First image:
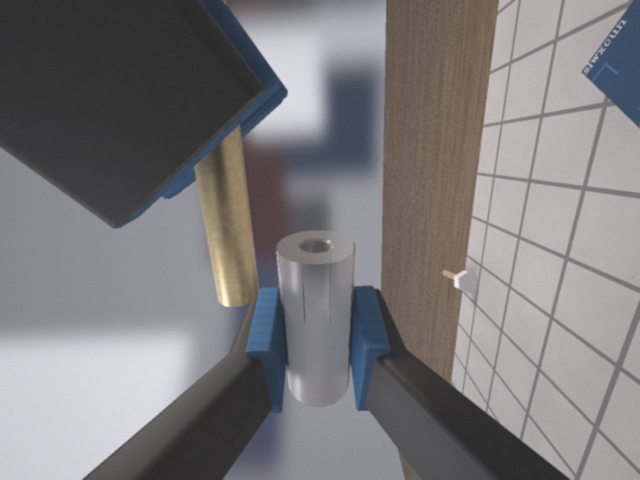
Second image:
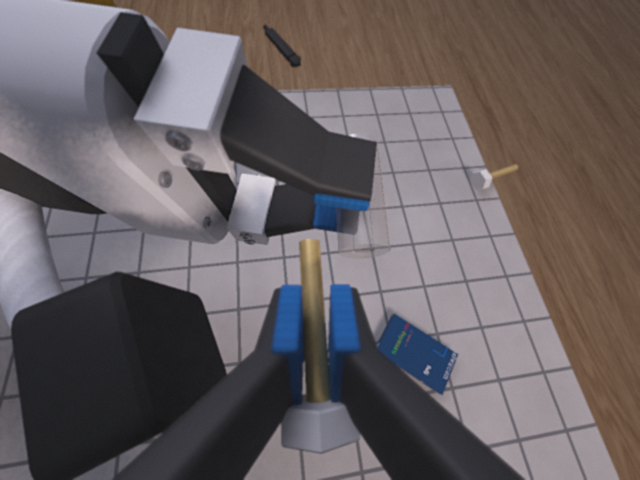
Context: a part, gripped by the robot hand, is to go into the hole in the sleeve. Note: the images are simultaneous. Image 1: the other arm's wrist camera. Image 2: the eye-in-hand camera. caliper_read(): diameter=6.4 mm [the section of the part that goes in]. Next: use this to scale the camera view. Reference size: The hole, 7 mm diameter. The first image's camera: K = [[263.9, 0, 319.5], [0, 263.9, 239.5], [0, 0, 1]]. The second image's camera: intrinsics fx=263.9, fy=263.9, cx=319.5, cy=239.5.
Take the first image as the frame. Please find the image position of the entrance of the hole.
[316, 245]

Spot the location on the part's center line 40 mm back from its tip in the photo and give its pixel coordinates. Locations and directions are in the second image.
[318, 391]

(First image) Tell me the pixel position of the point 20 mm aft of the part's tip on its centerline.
[220, 167]

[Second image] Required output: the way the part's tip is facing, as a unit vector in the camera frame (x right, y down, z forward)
[-0.07, -0.95, 0.32]

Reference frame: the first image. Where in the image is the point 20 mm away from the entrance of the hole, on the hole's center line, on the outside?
[314, 153]

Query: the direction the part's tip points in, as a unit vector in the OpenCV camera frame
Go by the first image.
[0.01, 0.93, 0.37]

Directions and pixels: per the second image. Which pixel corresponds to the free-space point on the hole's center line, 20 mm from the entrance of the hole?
[369, 310]

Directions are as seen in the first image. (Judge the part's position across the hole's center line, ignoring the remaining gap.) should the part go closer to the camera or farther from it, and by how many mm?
farther from the camera, 17.2 mm

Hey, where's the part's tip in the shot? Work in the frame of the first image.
[239, 294]

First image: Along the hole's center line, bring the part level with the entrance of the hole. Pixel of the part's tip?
[239, 296]

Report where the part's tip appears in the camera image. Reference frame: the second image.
[309, 242]

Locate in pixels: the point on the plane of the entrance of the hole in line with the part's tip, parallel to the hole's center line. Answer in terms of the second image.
[309, 241]

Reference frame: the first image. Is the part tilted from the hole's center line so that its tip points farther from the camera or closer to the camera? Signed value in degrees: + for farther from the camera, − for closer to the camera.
-2

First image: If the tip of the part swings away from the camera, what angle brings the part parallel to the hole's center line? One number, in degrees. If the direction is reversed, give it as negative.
2

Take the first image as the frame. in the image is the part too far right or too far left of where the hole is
too far left

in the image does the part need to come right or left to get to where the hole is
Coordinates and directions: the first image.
right

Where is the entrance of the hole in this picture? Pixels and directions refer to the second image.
[364, 251]
